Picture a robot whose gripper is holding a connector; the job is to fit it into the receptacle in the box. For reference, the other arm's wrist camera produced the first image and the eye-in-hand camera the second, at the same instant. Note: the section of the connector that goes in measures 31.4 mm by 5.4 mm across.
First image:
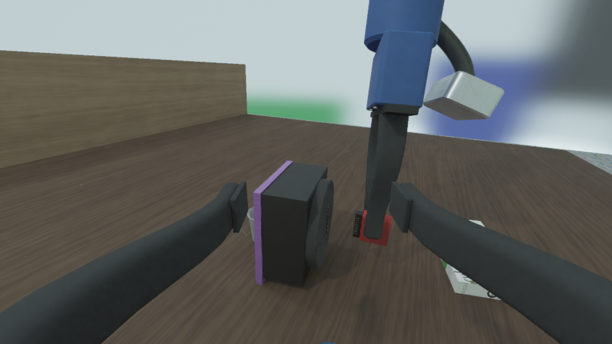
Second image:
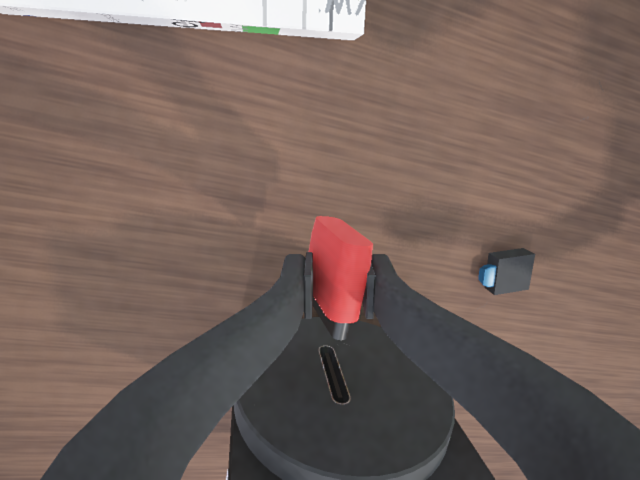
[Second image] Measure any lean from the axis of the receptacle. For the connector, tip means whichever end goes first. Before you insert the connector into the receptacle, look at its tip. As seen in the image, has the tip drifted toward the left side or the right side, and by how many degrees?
The left side, 3.4 degrees
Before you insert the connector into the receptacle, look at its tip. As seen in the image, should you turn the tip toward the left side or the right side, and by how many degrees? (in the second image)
The right side, 3.4 degrees
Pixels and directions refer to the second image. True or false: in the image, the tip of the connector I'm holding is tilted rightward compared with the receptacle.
False
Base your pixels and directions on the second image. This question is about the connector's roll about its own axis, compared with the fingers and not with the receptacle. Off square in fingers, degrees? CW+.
-19.5°
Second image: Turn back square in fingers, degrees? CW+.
+19.5°
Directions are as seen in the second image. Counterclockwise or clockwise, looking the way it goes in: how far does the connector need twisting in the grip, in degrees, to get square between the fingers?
clockwise, 19.5 degrees
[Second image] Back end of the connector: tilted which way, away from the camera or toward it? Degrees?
Away from the camera, 2.7°
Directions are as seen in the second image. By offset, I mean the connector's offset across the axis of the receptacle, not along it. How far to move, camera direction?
2.3 mm away from the camera.
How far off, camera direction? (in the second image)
2.3 mm too close to the camera.
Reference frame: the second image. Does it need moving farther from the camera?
Yes.
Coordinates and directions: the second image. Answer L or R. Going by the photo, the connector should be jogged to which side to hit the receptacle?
R
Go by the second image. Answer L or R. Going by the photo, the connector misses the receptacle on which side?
L
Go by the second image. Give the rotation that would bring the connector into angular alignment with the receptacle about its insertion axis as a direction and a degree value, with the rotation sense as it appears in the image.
clockwise 8.6 deg
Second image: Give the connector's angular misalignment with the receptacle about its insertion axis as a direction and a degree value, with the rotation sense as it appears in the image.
anticlockwise 8.6 deg
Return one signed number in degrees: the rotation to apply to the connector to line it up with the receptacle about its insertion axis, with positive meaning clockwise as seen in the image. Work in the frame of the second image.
8.6
